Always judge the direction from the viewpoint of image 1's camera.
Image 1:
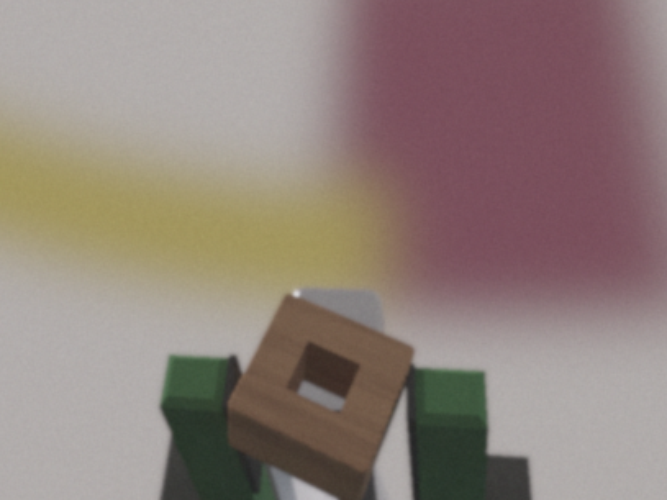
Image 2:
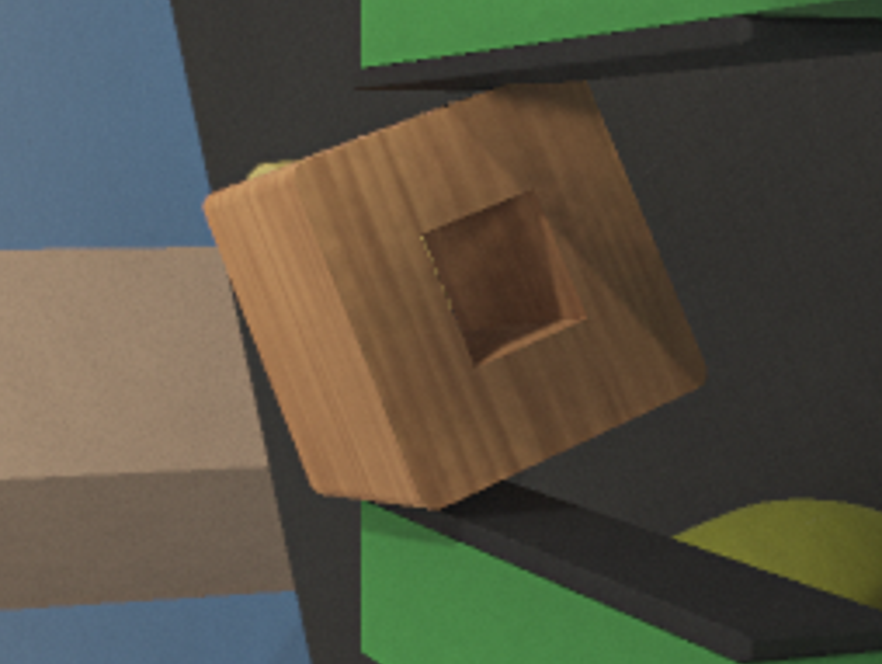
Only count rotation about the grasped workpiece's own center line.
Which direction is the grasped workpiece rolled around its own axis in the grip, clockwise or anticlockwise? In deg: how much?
19° clockwise
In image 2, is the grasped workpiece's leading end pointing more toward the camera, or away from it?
Away
